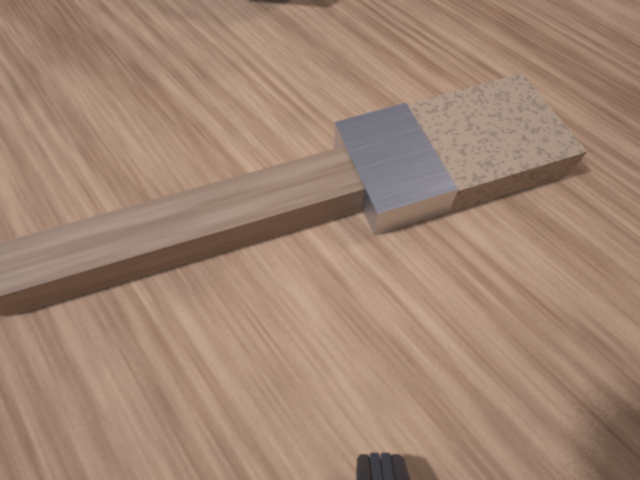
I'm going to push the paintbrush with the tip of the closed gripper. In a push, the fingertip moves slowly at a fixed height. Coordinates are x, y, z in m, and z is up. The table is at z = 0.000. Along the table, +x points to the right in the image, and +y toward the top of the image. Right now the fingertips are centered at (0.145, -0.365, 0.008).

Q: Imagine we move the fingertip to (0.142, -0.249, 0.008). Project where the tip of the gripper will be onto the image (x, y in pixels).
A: (348, 101)

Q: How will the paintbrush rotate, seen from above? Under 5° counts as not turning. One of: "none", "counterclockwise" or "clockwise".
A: counterclockwise
